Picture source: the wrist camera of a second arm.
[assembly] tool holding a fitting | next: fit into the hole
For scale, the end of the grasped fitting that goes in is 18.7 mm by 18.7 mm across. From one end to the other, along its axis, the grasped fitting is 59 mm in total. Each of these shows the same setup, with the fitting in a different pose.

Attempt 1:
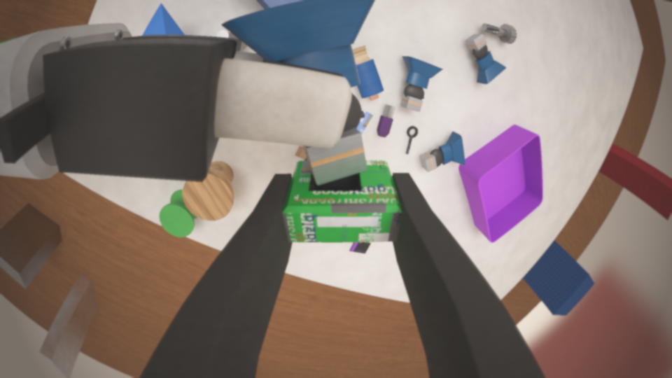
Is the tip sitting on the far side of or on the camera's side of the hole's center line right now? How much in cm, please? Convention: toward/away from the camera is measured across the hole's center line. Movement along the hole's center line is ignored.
far side, 0.22 cm
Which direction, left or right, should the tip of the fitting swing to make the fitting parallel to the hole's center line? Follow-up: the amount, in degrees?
left, 10°
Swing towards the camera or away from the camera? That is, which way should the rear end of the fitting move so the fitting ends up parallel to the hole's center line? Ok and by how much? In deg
towards, 4°
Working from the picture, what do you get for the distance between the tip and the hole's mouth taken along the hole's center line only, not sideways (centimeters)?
0.25 cm

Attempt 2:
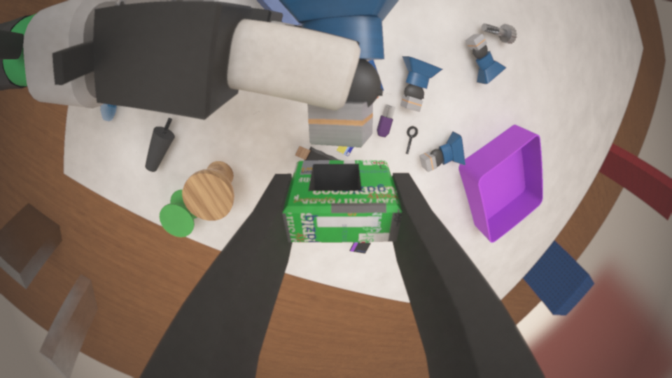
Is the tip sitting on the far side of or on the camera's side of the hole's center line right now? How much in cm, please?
far side, 0.47 cm
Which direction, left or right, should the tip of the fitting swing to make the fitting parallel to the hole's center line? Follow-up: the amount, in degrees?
0°
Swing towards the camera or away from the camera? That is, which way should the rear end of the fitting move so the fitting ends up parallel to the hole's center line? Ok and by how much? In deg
towards, 10°
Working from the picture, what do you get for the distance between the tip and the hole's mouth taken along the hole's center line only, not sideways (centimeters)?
1.31 cm

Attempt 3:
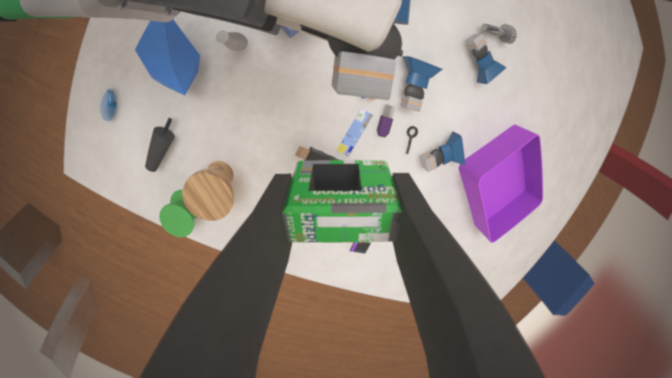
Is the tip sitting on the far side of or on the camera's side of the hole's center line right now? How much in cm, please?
far side, 1.27 cm
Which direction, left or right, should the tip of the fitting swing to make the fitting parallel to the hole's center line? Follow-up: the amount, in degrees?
right, 7°
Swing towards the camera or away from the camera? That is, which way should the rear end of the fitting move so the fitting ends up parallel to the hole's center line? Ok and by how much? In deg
towards, 6°
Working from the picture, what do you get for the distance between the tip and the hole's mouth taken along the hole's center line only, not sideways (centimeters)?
2.89 cm

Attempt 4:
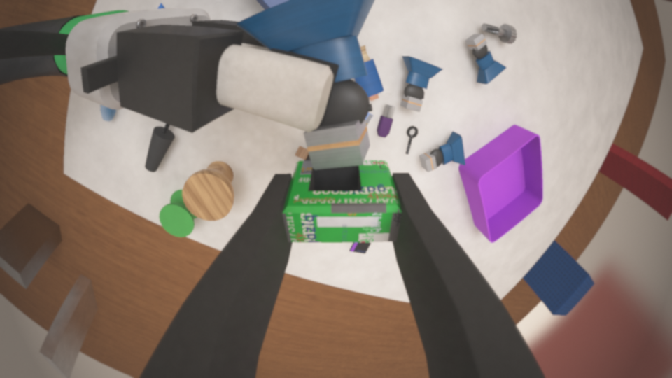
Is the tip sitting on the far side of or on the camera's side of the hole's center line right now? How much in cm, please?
far side, 0.51 cm
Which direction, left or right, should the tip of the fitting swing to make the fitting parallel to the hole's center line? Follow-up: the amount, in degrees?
left, 11°
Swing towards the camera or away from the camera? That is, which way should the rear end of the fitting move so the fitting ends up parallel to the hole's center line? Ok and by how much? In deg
towards, 9°
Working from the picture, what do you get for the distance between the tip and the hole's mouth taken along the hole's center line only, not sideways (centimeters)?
0.51 cm

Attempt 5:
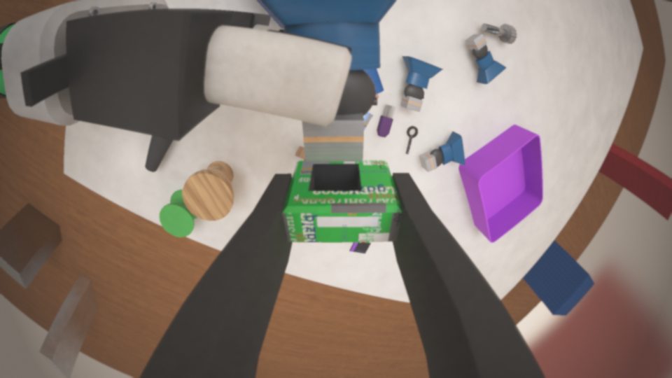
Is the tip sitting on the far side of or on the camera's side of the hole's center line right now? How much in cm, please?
0.00 cm
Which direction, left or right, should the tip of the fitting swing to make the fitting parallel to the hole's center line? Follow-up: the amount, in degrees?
0°
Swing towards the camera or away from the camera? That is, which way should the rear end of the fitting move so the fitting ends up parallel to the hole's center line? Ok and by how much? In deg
0°
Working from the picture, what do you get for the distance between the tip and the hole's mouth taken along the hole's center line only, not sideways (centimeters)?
1.14 cm

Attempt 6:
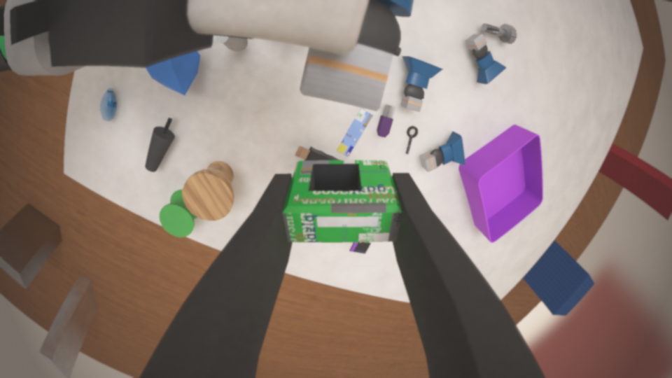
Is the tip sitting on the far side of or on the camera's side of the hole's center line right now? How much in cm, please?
camera's side, 1.52 cm
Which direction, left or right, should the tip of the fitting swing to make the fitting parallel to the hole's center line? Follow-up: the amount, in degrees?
right, 14°
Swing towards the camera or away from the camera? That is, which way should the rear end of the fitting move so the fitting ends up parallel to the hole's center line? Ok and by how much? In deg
towards, 14°
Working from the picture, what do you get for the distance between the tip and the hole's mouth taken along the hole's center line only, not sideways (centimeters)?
3.40 cm

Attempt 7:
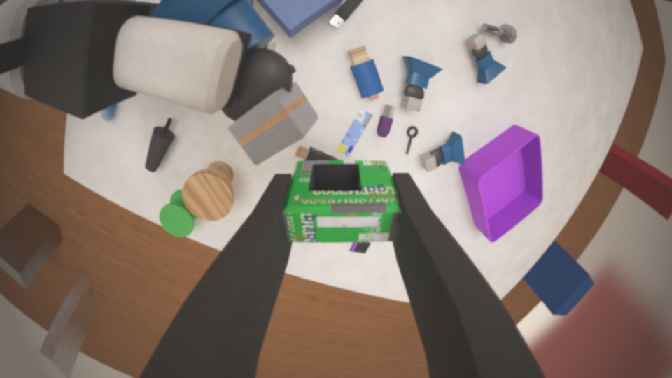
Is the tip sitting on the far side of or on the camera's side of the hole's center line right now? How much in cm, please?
camera's side, 0.75 cm
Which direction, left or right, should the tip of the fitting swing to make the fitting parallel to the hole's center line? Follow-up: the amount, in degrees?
left, 29°
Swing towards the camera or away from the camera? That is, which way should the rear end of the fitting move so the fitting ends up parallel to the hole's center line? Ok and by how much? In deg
towards, 12°
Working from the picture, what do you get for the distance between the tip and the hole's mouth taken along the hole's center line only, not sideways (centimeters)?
1.97 cm

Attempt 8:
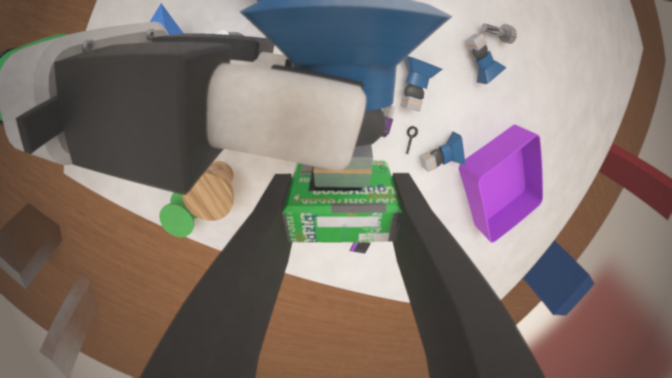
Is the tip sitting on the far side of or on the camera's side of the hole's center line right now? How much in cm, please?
camera's side, 0.02 cm
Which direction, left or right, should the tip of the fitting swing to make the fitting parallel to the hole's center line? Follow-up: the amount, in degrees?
right, 1°
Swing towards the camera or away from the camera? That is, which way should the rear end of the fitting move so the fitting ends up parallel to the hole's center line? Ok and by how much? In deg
away, 13°
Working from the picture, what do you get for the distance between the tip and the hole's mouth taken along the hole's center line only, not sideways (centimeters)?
0.32 cm
